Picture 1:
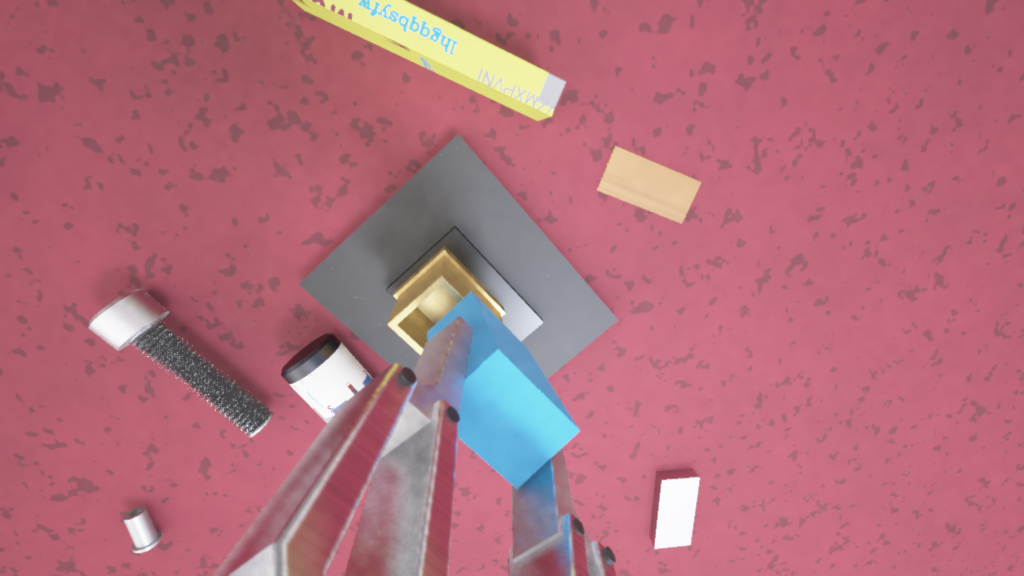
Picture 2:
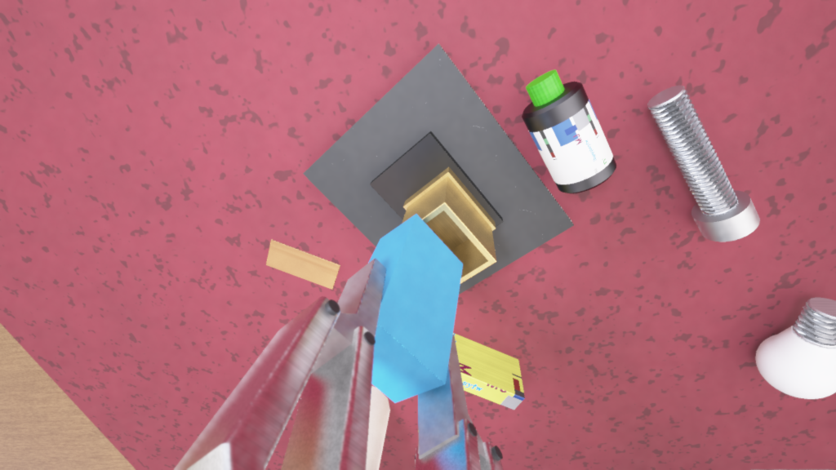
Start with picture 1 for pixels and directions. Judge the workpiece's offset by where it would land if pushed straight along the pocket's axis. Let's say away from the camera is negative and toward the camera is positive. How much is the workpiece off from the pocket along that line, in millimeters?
-1.1 mm

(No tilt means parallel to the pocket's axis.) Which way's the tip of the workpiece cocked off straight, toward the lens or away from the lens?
Away

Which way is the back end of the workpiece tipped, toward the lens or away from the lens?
Toward the lens

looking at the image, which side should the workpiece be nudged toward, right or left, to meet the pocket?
left

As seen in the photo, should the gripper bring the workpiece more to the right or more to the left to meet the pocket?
It should bring it more to the left.

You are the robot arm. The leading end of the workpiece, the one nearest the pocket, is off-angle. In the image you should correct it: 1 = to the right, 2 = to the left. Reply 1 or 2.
1

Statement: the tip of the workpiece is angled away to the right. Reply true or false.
false

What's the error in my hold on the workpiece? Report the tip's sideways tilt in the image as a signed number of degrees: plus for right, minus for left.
-4.5°
